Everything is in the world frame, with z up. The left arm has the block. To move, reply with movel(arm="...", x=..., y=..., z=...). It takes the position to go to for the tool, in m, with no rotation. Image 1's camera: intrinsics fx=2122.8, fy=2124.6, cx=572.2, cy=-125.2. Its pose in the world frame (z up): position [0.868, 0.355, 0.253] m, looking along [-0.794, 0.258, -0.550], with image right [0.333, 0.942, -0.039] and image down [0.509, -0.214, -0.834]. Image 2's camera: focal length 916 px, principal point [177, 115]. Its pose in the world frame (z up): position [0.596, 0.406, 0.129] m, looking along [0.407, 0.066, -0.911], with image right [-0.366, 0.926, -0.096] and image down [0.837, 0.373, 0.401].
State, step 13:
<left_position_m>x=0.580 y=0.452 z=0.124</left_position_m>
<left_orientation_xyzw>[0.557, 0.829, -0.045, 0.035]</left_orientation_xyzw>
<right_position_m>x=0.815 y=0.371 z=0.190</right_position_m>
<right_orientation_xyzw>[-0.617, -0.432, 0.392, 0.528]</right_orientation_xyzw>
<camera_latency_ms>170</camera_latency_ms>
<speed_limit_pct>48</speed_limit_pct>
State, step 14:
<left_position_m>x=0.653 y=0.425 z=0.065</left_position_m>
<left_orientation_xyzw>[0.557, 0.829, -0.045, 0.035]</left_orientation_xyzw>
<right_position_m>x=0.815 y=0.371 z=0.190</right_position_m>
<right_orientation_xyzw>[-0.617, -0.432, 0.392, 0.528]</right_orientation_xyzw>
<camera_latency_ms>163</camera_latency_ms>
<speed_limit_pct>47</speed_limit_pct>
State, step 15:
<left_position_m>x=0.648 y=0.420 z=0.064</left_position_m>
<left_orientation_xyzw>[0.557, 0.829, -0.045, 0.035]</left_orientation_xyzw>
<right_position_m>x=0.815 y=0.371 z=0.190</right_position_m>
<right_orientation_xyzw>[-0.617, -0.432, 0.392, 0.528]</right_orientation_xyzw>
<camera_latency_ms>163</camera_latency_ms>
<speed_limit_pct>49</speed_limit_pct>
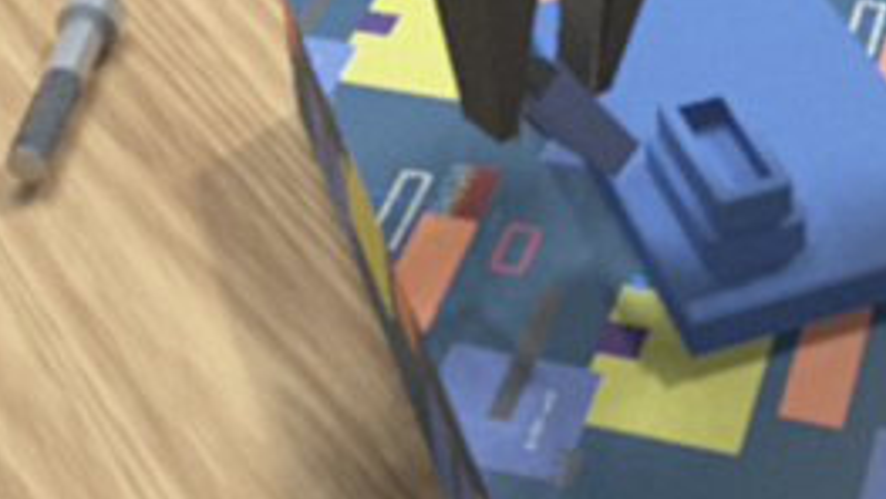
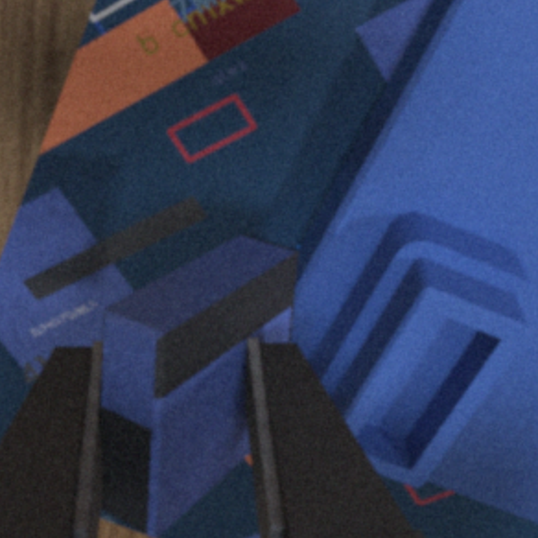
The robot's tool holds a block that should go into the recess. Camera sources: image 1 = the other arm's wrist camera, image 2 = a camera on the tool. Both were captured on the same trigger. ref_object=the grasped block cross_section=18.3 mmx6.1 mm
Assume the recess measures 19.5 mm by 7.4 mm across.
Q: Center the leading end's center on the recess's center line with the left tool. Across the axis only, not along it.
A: movel(arm="left", x=0.651, y=0.439, z=0.064)
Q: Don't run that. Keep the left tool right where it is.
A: movel(arm="left", x=0.648, y=0.420, z=0.064)
